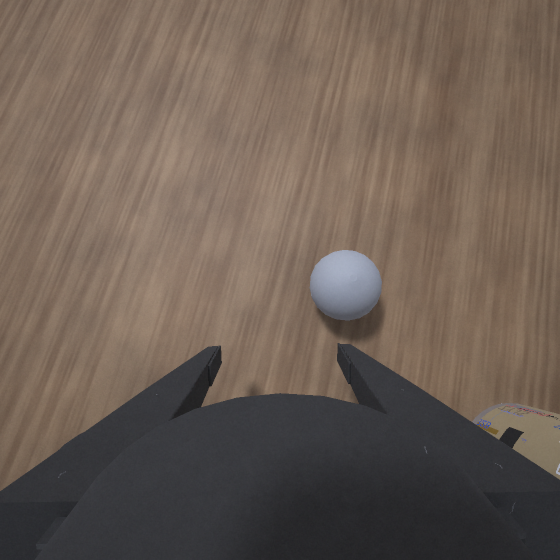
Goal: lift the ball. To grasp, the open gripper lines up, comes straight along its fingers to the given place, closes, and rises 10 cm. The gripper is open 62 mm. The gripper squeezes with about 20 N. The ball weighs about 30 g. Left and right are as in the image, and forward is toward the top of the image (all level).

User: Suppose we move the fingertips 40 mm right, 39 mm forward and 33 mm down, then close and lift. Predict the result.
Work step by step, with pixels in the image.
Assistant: Open fingertips: (292, 291) and (384, 290)
Their height above the table: 17 mm
Way in: clear.
The fingers overlap it by 28 mm from their tips.
Width at the pads: 45 mm
Once gripped, the pads press on it head-on.
Weight: about 30 g
Center of mass: (344, 285)
The pads can hold that.
Answer: It's held firmly, and lifts cleanly.
